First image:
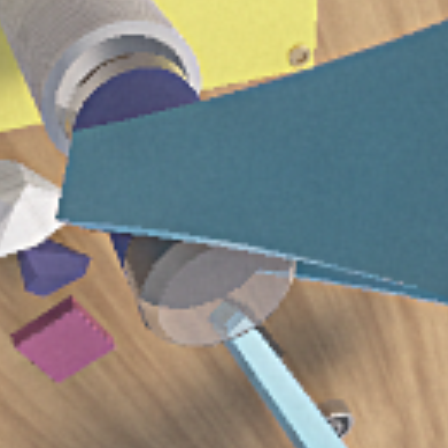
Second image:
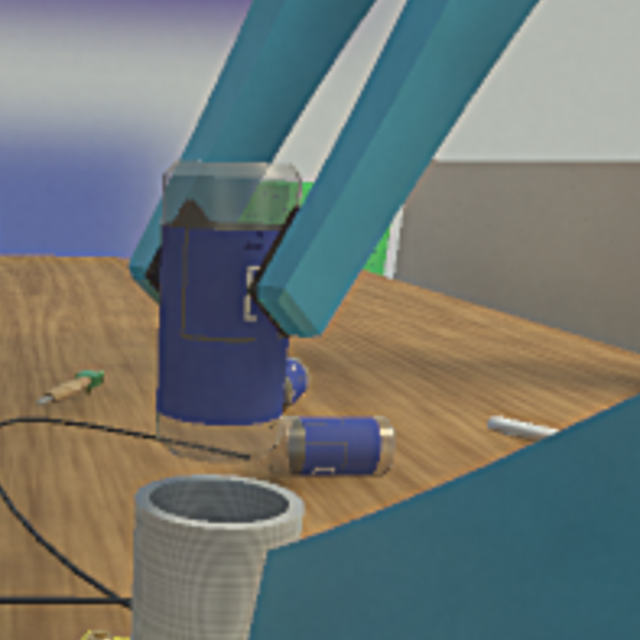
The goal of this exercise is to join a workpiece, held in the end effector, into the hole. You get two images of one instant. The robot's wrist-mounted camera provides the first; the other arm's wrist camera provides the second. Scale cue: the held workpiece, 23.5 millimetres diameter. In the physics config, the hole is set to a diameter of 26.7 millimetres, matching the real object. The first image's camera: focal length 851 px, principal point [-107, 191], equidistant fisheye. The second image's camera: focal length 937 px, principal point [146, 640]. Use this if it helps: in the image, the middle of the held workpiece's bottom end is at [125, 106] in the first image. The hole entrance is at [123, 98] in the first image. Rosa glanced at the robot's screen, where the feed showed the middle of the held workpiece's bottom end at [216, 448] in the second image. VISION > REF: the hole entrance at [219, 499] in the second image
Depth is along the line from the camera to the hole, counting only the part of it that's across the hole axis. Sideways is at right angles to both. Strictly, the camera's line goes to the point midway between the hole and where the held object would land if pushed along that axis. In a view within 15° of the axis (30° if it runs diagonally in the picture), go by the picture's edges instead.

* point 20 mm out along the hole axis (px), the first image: [157, 157]
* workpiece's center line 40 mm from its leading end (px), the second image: [230, 218]
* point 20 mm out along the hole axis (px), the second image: [227, 393]
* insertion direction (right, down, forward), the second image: [-0.04, 0.89, 0.45]
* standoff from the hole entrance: 8.7 mm
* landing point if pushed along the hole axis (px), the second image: [213, 492]
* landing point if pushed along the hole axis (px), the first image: [111, 82]
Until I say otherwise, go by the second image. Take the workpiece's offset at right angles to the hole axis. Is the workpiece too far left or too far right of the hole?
left
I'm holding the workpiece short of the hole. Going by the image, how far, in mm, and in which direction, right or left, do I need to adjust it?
1.1 mm, right
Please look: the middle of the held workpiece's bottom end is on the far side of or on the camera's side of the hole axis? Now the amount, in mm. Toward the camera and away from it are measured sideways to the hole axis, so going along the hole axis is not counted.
far side, 4.4 mm
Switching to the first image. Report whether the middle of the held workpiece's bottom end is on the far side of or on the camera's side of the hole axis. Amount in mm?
camera's side, 4.5 mm
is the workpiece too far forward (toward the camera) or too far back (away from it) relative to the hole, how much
too far forward, 4.5 mm
